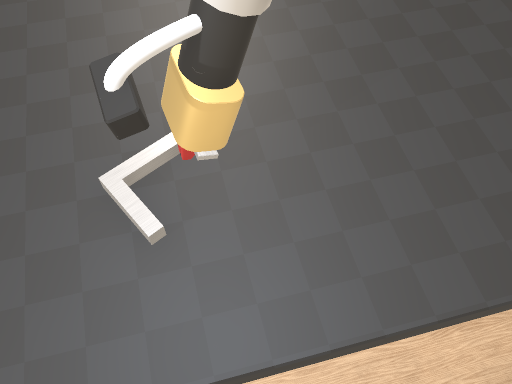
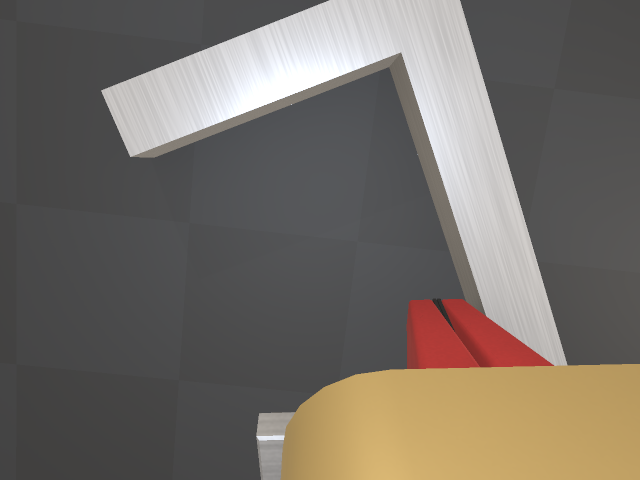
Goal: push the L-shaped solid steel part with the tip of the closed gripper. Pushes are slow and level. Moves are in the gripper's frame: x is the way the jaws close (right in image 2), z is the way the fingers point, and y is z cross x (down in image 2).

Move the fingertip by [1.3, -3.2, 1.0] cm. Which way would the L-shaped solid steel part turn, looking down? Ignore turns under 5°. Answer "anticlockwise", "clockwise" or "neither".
anticlockwise

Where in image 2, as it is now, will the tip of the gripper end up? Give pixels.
[486, 191]

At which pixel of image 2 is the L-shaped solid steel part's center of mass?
[404, 174]
